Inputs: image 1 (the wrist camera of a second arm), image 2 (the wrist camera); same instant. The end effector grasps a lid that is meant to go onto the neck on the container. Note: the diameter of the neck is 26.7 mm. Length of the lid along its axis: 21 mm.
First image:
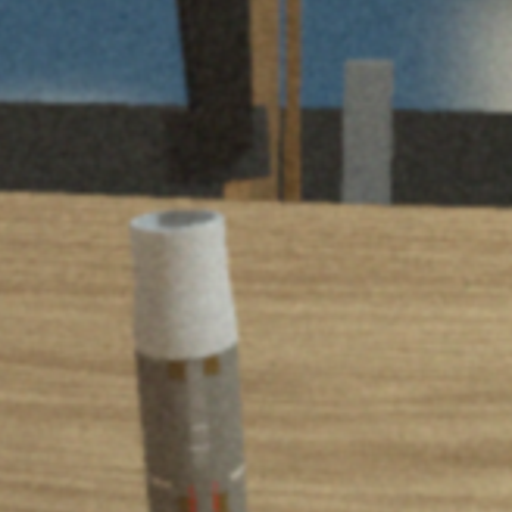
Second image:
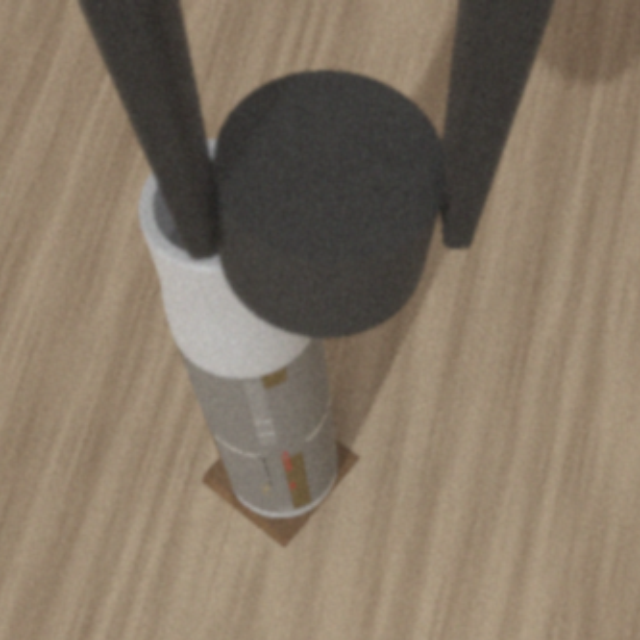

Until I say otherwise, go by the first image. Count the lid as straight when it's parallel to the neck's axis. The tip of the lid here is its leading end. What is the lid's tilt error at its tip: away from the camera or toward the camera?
The tip is off by 6.4° toward the camera.
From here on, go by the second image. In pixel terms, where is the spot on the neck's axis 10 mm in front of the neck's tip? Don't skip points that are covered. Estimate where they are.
[207, 163]
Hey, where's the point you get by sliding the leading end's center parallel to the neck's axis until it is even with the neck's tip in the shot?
[324, 271]
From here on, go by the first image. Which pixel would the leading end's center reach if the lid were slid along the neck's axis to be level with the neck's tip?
[220, 202]
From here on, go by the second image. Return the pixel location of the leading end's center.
[322, 247]
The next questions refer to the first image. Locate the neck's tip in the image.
[176, 219]
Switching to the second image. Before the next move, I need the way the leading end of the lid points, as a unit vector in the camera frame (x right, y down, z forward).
[-0.06, 0.38, 0.92]
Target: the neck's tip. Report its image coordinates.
[217, 201]
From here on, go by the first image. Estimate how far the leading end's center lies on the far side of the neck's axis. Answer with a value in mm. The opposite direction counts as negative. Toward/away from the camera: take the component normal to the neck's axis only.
18.9
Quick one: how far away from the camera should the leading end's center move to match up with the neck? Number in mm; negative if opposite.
-18.9
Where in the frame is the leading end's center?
[218, 179]
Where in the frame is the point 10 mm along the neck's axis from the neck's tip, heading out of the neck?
[173, 184]
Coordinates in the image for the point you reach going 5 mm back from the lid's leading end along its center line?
[217, 162]
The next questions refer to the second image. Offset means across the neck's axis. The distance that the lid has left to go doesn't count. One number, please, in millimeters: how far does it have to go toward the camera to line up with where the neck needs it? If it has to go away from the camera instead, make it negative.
-17.1 mm
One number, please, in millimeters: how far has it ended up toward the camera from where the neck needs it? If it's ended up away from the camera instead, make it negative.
+17.1 mm
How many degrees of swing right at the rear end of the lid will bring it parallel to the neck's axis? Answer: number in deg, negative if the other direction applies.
-6.3
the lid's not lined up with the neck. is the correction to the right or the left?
to the left
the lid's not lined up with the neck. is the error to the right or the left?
to the right
